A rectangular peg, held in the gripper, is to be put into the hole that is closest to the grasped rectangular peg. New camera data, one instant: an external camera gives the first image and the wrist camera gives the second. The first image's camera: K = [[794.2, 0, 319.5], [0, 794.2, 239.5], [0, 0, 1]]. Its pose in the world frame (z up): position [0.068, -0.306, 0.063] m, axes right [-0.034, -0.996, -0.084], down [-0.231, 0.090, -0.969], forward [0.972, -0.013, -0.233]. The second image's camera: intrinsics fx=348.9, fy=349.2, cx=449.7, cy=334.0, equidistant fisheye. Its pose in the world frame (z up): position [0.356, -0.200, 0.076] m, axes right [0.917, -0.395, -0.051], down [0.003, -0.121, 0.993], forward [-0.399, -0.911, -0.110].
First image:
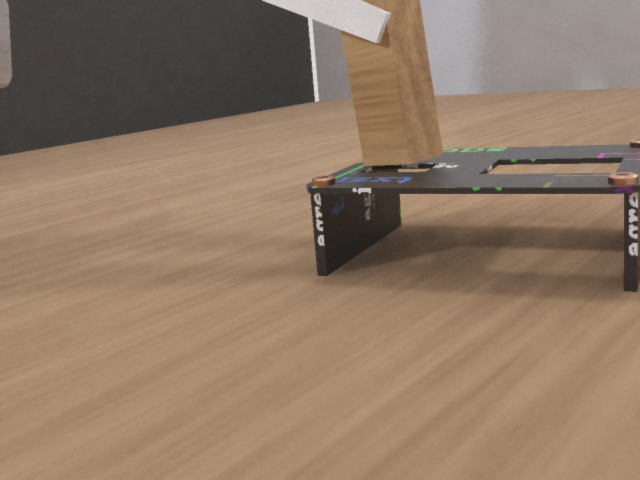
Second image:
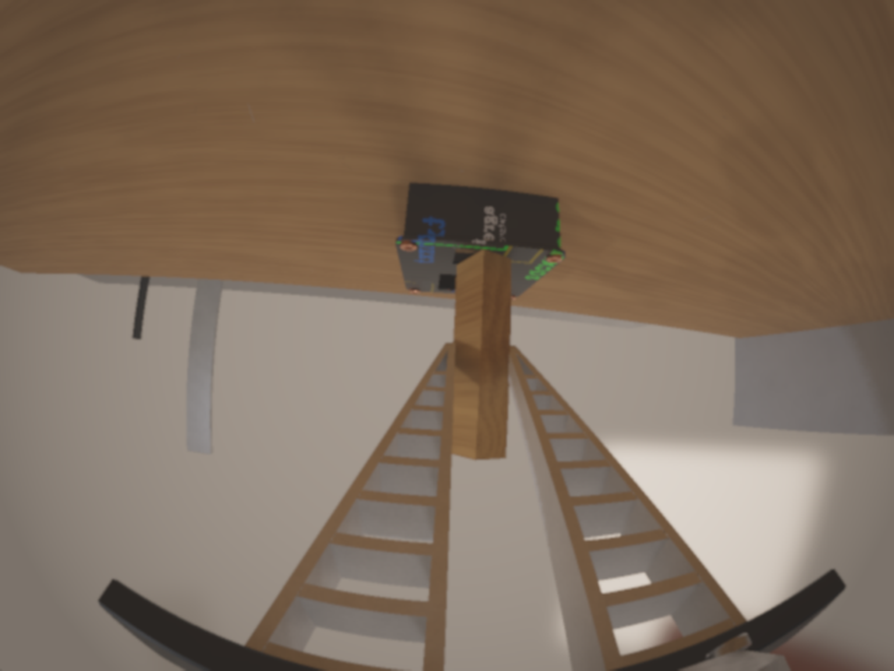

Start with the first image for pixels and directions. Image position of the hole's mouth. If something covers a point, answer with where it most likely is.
(399, 167)

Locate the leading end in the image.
(403, 160)

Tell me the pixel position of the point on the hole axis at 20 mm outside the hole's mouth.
(395, 100)

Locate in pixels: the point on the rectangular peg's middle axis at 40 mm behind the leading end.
(381, 28)

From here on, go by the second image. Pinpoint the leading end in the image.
(483, 261)

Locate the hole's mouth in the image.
(470, 258)

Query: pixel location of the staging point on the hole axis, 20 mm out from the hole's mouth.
(469, 303)

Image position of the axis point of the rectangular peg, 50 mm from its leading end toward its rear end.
(479, 378)

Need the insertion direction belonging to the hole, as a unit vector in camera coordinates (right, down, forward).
[0.05, -0.99, 0.11]

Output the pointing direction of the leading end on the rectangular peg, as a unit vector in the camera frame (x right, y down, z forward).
[0.06, -0.98, 0.21]

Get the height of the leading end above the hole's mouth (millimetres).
1 mm

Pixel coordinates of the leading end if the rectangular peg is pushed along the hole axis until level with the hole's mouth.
(483, 258)

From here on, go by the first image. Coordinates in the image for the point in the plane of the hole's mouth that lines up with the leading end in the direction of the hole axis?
(403, 164)

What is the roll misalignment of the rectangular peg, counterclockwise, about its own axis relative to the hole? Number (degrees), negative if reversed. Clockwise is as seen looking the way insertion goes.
-26.4

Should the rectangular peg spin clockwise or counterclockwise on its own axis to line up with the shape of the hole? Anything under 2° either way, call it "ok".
Counterclockwise

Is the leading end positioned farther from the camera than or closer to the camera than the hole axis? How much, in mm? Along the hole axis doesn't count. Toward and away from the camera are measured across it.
Farther, 5 mm

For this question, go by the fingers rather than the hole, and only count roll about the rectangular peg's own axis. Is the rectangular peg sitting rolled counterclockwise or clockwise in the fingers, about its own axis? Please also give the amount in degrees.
Clockwise, 30.4°

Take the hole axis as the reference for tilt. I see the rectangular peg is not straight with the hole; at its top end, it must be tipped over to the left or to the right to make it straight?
It must be tipped to the right.

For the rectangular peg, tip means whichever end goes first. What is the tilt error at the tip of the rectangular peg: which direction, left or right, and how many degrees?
Right, 5.8°

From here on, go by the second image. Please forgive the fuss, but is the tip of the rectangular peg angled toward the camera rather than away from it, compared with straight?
No

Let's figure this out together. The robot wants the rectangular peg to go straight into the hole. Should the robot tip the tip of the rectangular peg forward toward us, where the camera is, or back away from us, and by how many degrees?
Forward toward us, 5.9 degrees.
